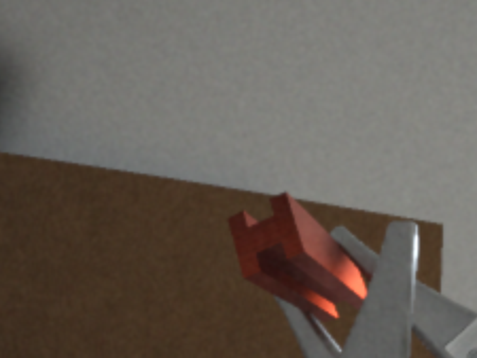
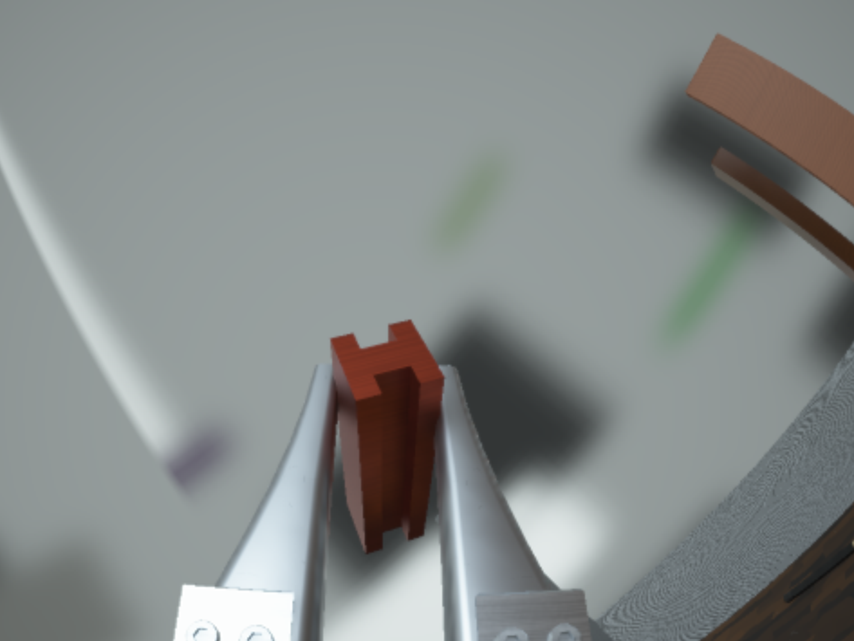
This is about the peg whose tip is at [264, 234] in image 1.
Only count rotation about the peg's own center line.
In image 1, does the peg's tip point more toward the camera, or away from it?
toward
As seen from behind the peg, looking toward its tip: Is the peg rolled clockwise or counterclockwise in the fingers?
counterclockwise
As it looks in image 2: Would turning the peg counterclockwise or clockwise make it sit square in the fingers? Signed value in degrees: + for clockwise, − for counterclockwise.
20
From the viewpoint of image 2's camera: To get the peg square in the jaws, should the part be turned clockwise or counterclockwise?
clockwise
